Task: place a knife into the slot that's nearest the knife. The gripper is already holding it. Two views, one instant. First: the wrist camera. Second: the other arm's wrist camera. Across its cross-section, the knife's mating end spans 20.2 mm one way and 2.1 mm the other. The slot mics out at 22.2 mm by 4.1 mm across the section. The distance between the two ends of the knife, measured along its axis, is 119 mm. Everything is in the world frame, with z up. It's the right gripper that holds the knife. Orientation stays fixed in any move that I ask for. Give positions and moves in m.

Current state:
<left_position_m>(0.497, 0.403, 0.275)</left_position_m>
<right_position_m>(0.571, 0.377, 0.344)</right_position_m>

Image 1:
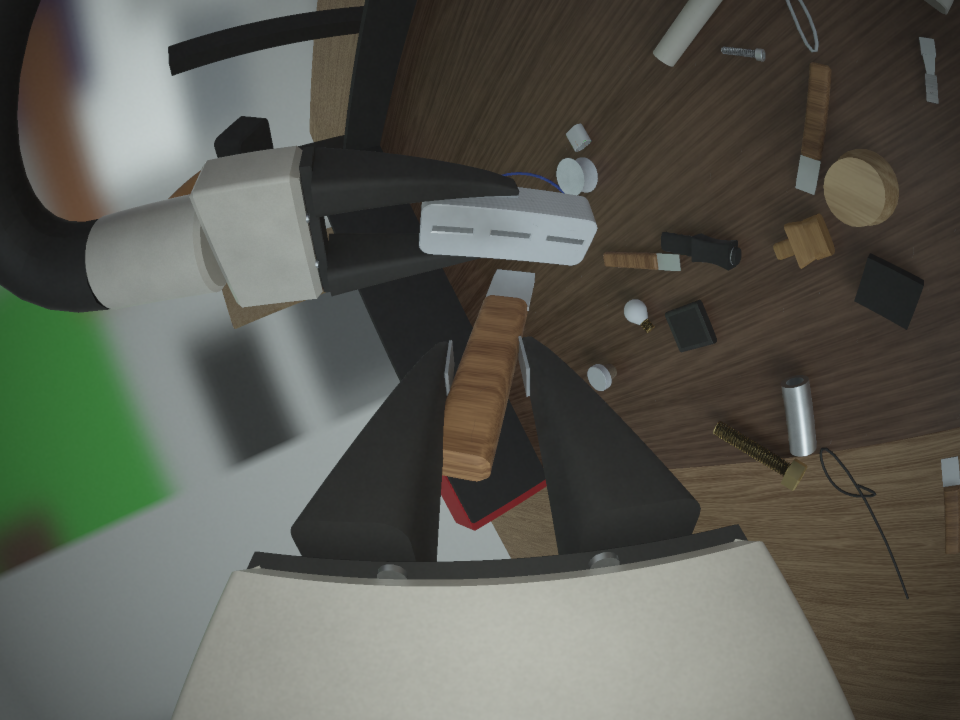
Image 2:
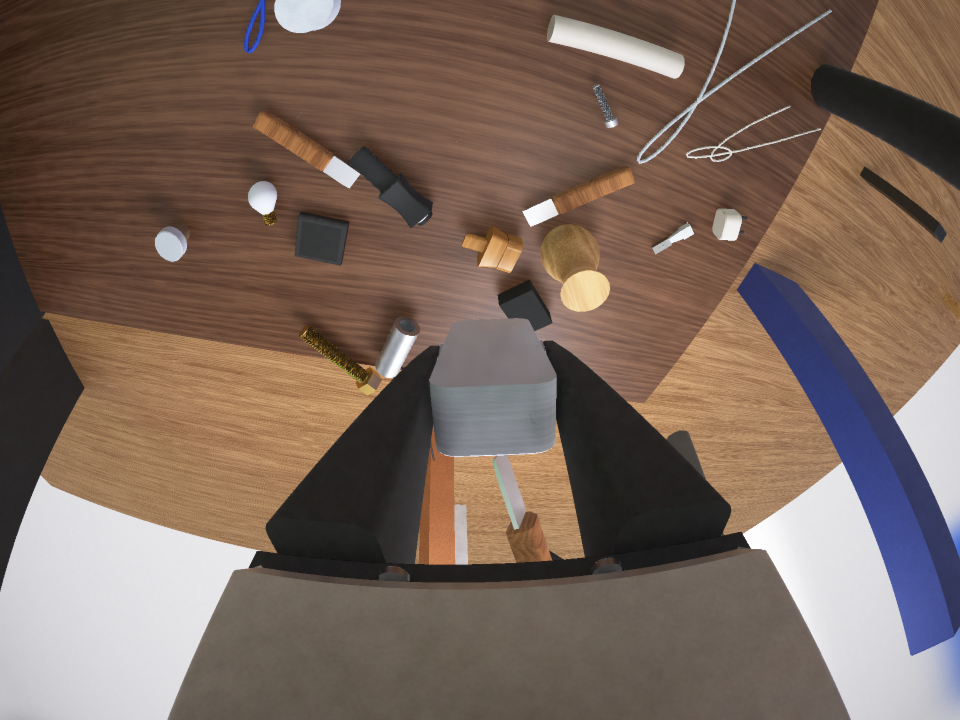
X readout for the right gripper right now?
0.571 m
